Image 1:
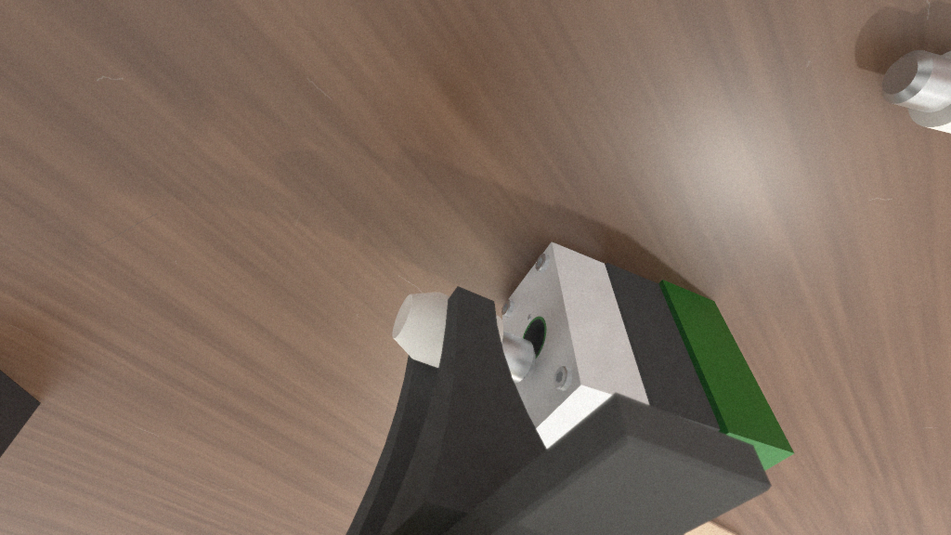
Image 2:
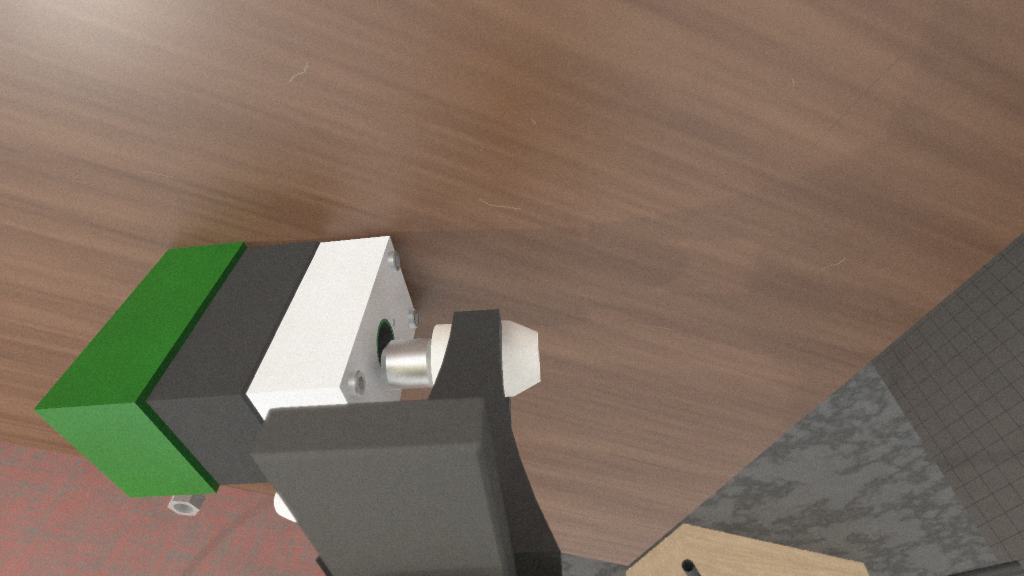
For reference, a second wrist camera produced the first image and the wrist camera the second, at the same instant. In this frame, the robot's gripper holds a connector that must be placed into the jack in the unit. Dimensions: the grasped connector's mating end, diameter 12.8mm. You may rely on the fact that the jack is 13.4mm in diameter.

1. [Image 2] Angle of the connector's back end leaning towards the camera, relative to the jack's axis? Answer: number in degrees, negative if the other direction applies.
-3
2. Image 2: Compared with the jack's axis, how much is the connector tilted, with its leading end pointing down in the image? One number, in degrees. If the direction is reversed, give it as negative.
-1
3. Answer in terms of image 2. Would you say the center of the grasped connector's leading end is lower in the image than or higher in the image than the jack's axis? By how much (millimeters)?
Lower, 5.0 mm
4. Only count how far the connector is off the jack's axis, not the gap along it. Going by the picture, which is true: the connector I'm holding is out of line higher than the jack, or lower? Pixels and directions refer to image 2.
lower
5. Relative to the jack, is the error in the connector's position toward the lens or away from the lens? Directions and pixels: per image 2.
Toward the lens
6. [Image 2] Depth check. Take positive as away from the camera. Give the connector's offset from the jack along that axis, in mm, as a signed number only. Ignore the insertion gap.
-7.2
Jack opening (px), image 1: [533, 339]
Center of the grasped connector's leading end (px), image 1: [526, 363]
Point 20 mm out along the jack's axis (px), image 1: [474, 320]
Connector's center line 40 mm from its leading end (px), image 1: [402, 316]
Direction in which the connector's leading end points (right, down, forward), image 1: [0.87, 0.38, 0.31]
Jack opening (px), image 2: [386, 346]
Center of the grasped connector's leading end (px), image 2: [385, 365]
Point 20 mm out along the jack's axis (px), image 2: [457, 340]
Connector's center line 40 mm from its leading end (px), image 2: [538, 356]
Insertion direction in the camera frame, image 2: [-0.99, 0.09, 0.10]
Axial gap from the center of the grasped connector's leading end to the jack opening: 2.1 mm
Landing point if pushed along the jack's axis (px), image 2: [378, 365]
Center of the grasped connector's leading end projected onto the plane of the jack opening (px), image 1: [533, 365]
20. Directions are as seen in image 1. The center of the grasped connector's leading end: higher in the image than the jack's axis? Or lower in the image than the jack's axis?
Lower
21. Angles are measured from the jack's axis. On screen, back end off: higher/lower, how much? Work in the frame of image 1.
Higher, 3°
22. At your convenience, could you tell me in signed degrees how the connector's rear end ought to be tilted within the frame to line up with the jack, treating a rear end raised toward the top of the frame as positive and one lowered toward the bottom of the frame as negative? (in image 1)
-3°
